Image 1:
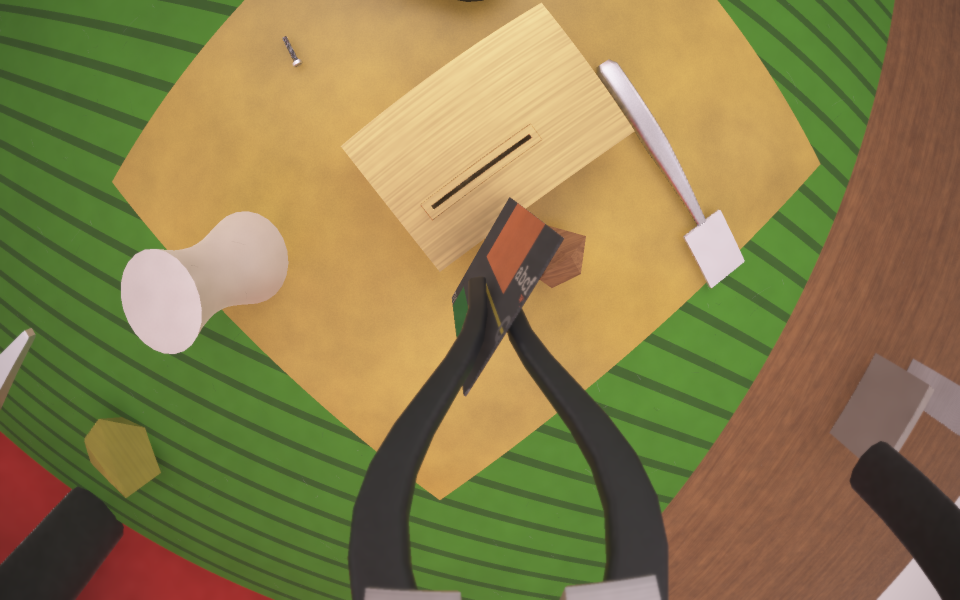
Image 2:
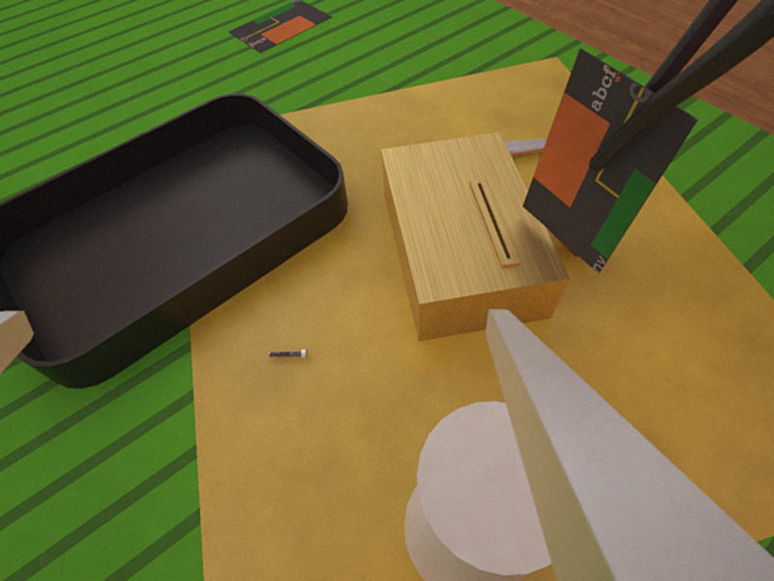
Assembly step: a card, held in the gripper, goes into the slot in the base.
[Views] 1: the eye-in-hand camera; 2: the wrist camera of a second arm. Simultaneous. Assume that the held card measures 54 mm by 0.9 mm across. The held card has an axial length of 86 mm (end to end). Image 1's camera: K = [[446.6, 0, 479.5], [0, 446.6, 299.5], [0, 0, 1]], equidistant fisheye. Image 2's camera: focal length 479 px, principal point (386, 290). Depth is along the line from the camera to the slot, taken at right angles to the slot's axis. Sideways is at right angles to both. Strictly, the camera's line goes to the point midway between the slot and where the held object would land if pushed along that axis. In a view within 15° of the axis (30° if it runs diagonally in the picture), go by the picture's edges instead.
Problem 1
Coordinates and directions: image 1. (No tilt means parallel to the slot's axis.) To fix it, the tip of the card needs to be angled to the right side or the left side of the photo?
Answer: It needs to be angled to the right side.
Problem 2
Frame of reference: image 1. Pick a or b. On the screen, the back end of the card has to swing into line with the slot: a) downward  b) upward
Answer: b
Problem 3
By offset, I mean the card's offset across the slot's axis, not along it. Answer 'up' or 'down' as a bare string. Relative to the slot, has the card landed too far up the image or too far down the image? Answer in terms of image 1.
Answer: down
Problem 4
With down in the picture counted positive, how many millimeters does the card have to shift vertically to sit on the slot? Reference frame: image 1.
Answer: -35 mm
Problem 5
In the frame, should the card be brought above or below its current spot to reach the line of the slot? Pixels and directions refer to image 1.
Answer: Above
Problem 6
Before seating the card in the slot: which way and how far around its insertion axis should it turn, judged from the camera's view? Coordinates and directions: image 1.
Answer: clockwise 24°
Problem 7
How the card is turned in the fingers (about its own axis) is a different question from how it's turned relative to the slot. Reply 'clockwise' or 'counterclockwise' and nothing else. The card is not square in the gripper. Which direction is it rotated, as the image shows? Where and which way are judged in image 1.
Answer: clockwise
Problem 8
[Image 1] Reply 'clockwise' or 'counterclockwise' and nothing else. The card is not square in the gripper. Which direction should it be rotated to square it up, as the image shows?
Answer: counterclockwise
